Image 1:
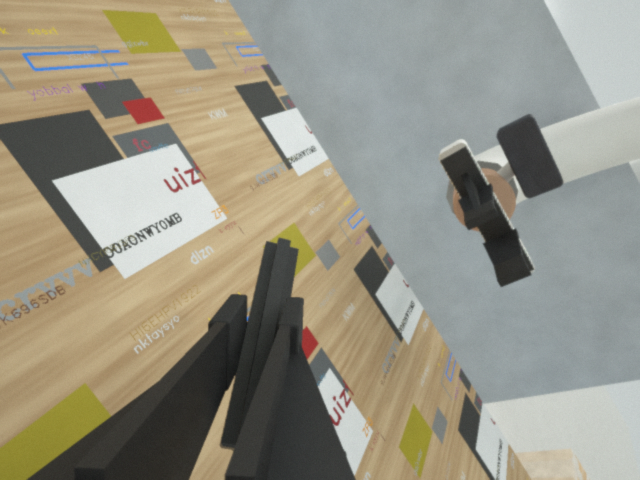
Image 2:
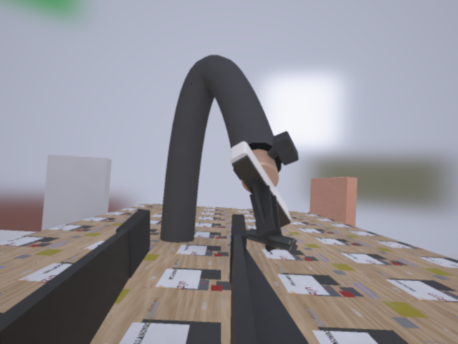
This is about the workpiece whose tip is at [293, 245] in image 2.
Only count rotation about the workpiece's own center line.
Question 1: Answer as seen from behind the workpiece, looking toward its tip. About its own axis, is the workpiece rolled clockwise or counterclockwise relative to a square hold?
Clockwise

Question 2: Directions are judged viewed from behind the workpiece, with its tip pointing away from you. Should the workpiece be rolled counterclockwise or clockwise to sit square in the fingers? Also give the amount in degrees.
15 degrees counterclockwise

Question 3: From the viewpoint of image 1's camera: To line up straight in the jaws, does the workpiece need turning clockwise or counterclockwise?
Counterclockwise

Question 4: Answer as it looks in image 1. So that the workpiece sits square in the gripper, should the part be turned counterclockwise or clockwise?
Counterclockwise
